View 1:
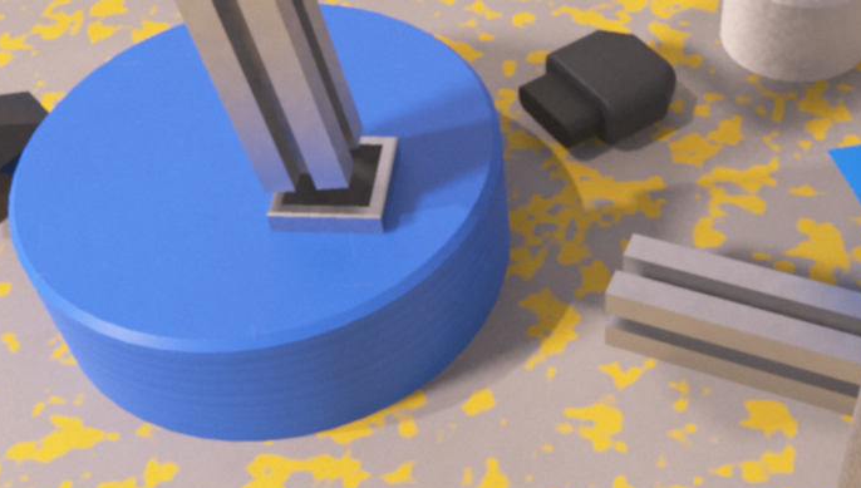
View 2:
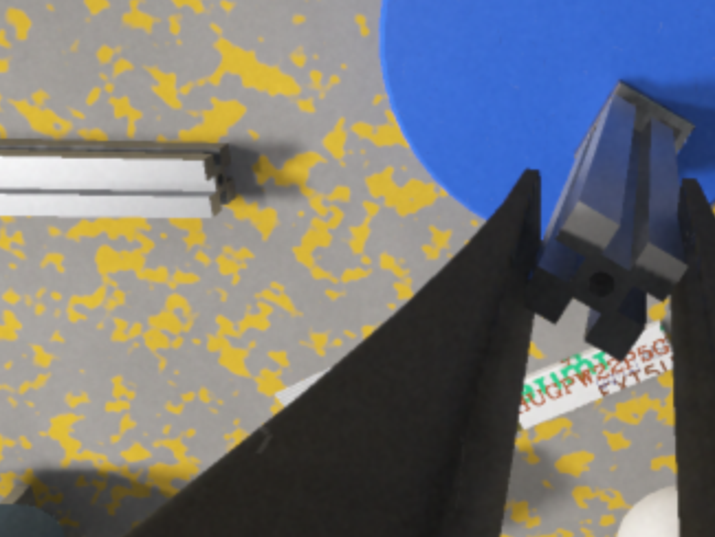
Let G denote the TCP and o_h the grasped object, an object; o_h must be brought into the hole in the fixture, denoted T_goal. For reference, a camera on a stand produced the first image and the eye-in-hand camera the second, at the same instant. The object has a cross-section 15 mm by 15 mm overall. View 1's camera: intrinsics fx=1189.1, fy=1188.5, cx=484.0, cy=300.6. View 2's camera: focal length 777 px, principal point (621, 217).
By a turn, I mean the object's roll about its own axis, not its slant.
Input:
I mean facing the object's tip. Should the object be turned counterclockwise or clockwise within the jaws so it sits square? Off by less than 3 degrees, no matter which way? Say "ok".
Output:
Clockwise
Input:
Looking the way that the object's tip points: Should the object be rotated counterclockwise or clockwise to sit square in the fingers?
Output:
Counterclockwise
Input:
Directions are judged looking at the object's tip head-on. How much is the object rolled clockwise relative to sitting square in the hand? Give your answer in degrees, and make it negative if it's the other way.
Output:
-28.0
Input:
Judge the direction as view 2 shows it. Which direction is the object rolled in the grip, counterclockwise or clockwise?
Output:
Clockwise
